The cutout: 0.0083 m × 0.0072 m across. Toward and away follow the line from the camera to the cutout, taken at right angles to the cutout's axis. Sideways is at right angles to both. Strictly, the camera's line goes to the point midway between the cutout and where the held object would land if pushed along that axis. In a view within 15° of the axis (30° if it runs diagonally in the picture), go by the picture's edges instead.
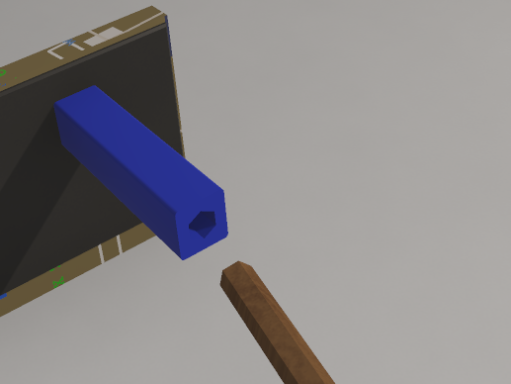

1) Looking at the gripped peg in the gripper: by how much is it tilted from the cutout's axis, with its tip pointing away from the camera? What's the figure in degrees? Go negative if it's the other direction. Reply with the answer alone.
7
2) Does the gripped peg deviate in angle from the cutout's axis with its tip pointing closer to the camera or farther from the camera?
Farther
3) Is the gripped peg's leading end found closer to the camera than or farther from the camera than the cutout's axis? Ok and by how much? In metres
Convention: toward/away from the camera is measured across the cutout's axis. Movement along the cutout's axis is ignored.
Closer, 0.005 m
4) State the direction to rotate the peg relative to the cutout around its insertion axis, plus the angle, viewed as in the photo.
counterclockwise, 15°
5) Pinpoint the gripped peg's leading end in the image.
(235, 275)
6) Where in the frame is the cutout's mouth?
(202, 225)
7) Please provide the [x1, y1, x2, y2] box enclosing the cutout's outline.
[188, 211, 215, 238]
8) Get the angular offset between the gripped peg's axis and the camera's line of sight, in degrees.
47 deg
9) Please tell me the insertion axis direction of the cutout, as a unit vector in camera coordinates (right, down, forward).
[-0.53, -0.40, 0.75]
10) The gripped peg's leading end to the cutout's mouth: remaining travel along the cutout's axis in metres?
0.020 m
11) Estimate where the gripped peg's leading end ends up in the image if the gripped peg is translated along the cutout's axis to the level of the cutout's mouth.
(182, 226)
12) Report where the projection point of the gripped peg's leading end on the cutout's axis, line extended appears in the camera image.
(256, 272)
